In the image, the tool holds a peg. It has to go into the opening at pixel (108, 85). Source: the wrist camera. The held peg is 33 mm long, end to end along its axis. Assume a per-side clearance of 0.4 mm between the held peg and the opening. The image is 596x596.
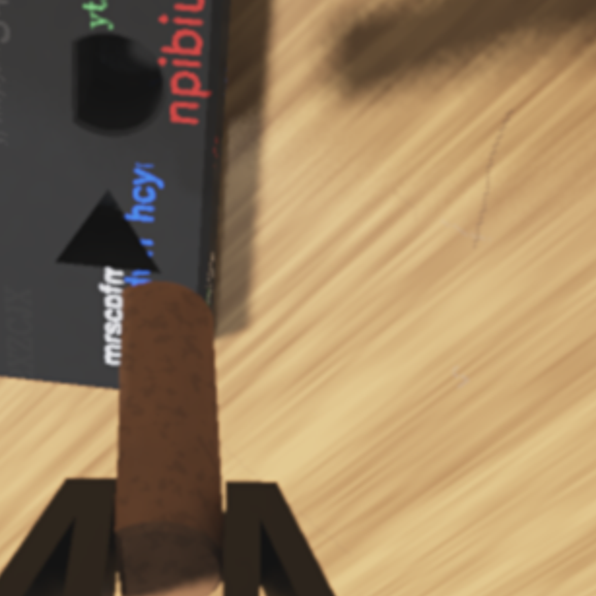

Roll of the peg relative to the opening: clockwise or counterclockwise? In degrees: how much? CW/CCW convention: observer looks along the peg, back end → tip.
counterclockwise, 3°

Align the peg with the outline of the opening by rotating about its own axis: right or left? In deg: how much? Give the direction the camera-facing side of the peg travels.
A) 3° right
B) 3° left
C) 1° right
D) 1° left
A

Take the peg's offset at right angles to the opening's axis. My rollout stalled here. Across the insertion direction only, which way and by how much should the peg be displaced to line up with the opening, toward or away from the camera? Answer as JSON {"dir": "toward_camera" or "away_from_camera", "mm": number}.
{"dir": "toward_camera", "mm": 10.4}

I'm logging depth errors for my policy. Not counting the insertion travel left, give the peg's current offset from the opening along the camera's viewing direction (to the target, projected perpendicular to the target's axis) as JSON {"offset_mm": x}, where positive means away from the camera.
{"offset_mm": 10.4}

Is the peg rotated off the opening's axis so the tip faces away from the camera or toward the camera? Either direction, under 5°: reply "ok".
ok

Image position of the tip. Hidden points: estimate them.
(156, 321)

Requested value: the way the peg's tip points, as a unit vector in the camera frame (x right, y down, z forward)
[-0.01, -0.60, 0.80]

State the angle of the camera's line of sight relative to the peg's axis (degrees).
41°

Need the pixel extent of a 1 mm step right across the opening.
8.6

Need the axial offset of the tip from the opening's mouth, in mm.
26.5 mm

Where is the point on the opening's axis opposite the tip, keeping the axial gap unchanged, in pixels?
(63, 209)

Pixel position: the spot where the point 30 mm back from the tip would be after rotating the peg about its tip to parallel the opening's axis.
(107, 533)

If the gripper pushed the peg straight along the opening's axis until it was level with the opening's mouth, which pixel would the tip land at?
(187, 187)

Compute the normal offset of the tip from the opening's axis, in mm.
16.2 mm
